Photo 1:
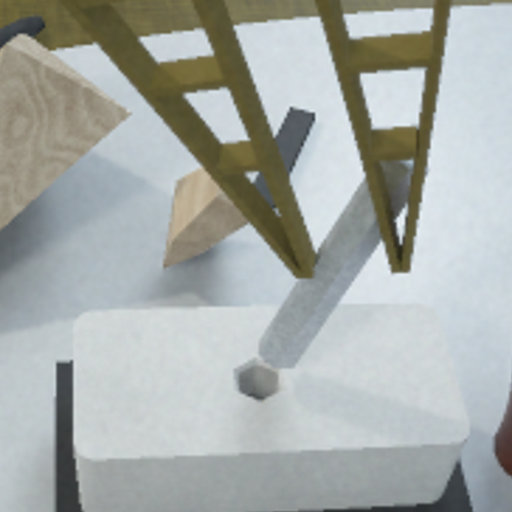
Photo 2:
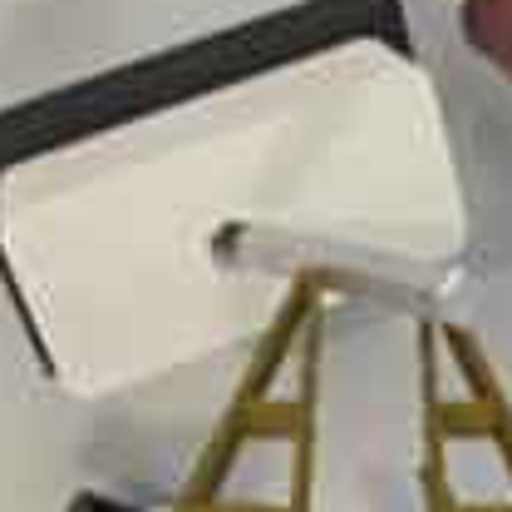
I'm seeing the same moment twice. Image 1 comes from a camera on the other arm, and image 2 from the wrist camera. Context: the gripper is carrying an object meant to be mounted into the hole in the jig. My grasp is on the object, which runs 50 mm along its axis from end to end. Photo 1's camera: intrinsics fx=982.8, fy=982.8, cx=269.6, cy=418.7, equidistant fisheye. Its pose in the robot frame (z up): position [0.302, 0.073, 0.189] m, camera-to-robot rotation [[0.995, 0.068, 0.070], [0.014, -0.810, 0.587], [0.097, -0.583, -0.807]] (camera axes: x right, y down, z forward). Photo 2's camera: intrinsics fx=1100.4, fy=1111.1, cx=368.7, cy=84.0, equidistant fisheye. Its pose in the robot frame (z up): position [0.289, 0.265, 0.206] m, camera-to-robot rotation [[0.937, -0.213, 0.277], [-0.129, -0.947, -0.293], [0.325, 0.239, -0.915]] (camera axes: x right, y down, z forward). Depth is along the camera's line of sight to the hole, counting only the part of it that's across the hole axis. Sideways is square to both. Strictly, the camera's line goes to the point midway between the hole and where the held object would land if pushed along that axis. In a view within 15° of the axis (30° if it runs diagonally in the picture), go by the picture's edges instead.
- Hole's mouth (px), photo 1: (259, 379)
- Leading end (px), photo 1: (275, 355)
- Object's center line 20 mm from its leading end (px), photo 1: (324, 281)
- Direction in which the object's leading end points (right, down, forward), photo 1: [-0.44, 0.62, 0.65]
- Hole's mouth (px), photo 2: (235, 246)
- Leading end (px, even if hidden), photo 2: (256, 246)
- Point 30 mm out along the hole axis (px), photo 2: (281, 326)
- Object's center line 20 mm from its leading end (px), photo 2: (328, 265)
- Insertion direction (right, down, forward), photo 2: [-0.33, -0.24, 0.91]
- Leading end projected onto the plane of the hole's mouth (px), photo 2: (248, 234)
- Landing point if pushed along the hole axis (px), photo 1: (272, 373)
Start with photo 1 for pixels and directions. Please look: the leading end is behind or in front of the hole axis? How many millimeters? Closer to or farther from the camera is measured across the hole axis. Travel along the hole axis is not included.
Behind, 1.9 mm
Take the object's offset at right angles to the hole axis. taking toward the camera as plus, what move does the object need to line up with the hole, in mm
+1.9 mm
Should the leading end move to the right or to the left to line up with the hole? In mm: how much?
Left, 2.4 mm
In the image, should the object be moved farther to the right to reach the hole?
No
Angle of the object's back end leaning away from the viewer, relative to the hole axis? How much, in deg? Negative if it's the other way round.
+10
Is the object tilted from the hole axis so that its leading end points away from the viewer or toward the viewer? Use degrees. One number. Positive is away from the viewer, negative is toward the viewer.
-10
